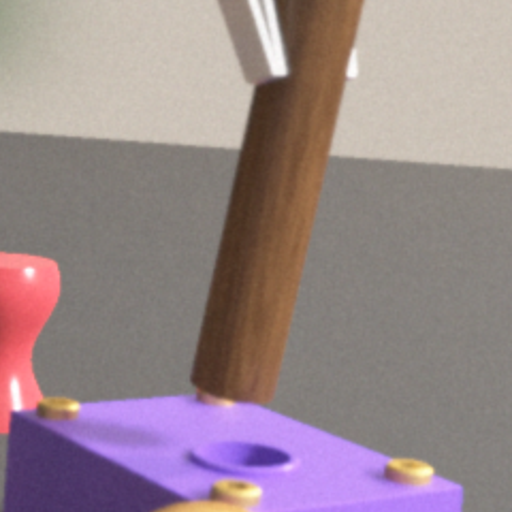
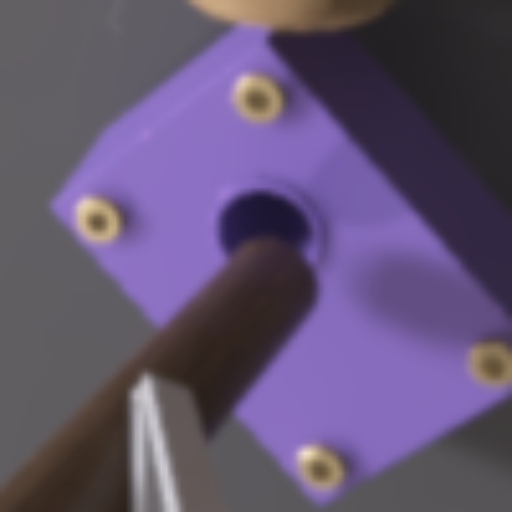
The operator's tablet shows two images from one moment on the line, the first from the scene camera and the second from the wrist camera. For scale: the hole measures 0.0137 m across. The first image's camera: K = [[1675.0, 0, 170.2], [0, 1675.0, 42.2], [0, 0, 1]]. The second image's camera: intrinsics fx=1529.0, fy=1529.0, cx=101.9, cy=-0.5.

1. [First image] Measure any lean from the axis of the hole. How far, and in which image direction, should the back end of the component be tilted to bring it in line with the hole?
8° to the left

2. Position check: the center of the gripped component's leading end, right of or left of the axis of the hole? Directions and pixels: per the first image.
Left

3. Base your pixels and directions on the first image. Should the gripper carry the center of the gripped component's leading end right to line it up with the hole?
Yes

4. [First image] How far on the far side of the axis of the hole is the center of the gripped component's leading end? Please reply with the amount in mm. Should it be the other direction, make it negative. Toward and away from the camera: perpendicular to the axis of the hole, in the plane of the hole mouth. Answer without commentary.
2.4

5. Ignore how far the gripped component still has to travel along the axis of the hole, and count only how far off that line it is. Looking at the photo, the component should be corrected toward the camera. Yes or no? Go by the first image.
Yes

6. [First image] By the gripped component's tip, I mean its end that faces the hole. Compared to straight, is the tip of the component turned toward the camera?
No

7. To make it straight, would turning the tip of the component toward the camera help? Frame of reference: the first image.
Yes

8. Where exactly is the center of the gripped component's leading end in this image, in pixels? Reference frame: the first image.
(231, 387)

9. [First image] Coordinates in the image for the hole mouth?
(244, 454)

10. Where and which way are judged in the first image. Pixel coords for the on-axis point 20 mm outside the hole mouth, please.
(254, 317)

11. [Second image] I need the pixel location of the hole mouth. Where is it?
(265, 235)

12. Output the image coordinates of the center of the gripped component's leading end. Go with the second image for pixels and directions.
(273, 283)

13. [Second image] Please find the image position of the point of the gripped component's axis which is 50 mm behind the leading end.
(110, 466)

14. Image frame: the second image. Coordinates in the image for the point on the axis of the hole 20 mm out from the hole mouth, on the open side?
(234, 308)

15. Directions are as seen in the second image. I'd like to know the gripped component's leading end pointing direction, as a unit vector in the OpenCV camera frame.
[0.43, -0.21, 0.88]

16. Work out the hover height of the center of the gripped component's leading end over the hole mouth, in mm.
9.0 mm

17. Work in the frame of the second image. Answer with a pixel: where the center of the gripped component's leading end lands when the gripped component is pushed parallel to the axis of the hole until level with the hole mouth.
(285, 251)

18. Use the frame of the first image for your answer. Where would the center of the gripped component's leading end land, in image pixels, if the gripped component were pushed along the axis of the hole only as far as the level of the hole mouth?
(227, 448)
